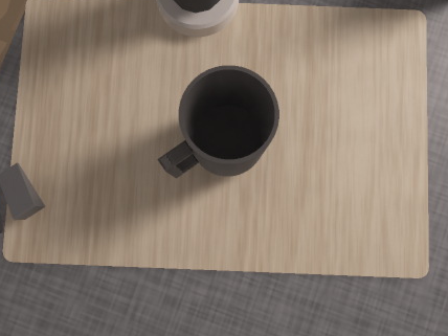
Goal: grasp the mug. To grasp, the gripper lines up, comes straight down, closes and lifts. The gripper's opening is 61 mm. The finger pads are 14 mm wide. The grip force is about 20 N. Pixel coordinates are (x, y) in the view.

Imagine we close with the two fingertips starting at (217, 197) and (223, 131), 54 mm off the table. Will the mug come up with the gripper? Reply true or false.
true
